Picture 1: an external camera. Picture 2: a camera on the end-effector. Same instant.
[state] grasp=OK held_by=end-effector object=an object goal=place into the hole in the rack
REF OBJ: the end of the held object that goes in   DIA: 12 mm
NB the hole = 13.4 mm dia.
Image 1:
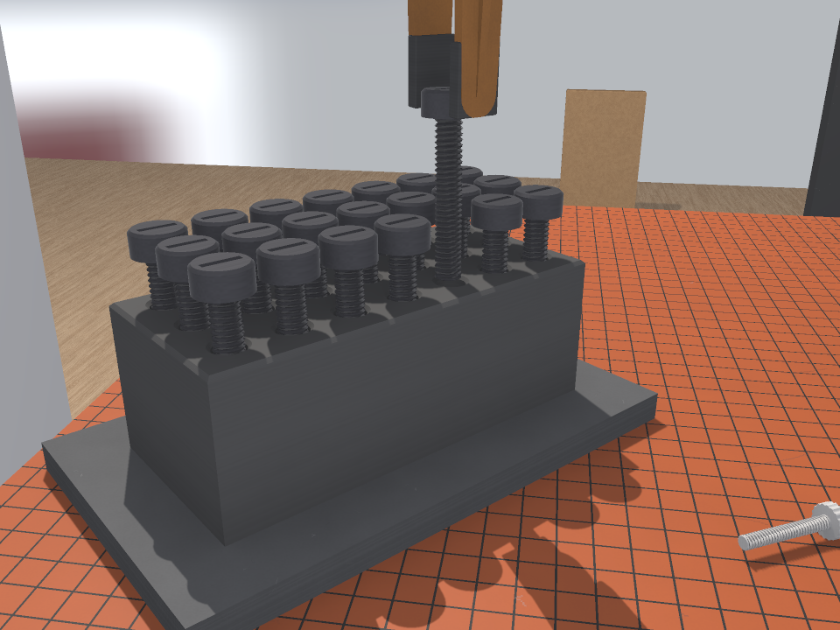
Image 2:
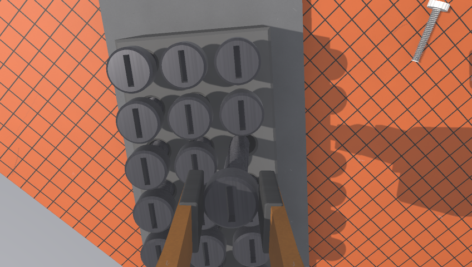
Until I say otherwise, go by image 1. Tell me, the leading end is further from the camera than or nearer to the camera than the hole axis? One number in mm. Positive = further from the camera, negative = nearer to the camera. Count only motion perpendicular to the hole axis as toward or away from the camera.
2.9
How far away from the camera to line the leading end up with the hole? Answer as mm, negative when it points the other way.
-2.9
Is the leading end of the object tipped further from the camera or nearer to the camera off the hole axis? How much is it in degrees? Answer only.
Nearer, 2.9°
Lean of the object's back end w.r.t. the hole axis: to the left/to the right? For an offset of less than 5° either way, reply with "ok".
ok
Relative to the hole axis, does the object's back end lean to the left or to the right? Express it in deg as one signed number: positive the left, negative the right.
0.7
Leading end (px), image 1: [448, 277]
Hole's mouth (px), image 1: [450, 280]
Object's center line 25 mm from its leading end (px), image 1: [448, 221]
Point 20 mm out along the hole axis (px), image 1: [451, 236]
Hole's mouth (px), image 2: [244, 144]
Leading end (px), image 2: [240, 143]
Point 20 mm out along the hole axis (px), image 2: [245, 156]
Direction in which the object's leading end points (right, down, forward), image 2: [0.06, -0.28, 0.96]
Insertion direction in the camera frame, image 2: [0.01, -0.30, 0.95]
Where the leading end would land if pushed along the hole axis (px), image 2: [240, 143]
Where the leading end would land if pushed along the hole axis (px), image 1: [448, 278]
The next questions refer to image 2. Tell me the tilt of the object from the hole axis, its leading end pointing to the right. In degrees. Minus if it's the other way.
2.7
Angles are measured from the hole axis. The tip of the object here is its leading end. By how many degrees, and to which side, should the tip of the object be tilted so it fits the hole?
2.7° to the left
